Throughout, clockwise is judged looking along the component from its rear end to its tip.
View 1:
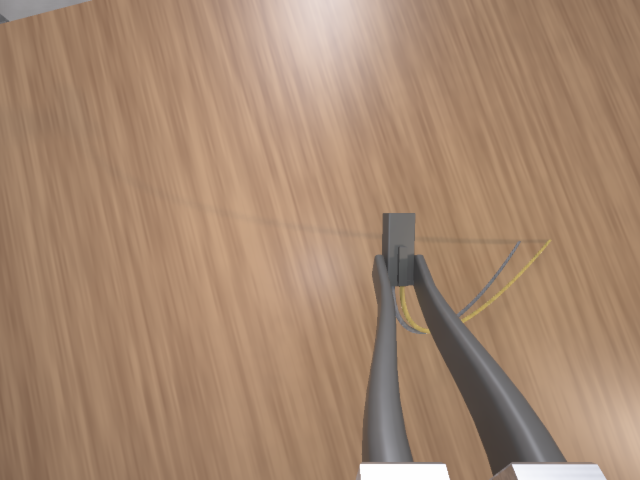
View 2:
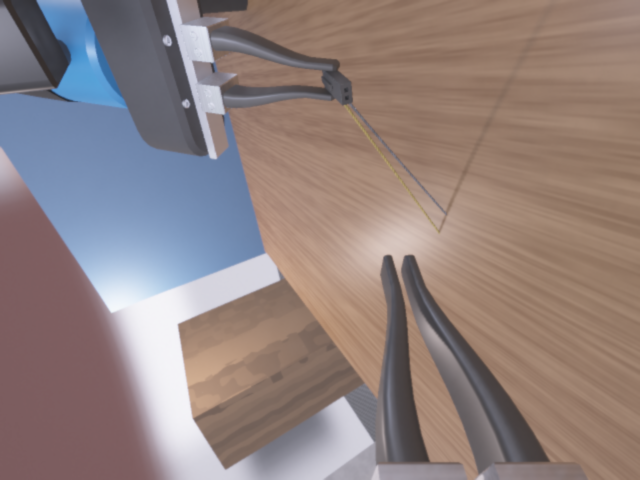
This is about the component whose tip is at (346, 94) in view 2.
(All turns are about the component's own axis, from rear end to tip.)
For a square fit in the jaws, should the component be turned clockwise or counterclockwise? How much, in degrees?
11° counterclockwise
